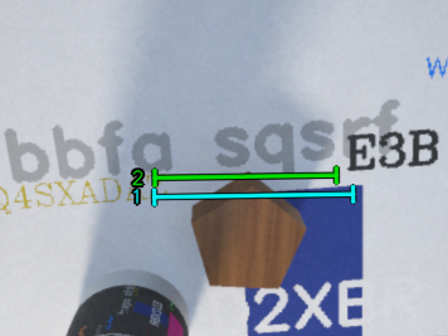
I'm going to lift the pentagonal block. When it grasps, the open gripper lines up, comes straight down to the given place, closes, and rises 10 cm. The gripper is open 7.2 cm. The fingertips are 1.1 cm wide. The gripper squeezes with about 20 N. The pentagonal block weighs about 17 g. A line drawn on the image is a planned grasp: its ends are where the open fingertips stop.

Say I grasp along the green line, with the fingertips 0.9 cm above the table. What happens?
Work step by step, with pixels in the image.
Open fingertips: (154, 177) and (336, 175)
Way in: clear.
The fingers overlap it by 1.2 cm from their tips.
They meet a corner or a slope.
That's too steep for friction to hold.
Answer: It slips out as the fingers close.
